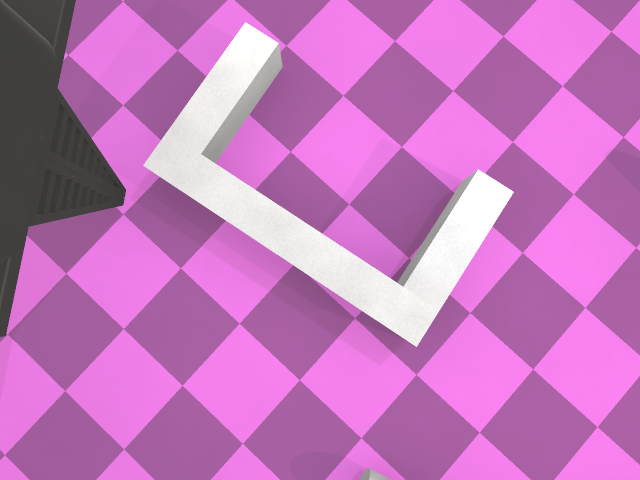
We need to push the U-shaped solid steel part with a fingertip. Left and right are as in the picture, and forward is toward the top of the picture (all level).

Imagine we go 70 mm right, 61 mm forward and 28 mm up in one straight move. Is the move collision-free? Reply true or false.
false
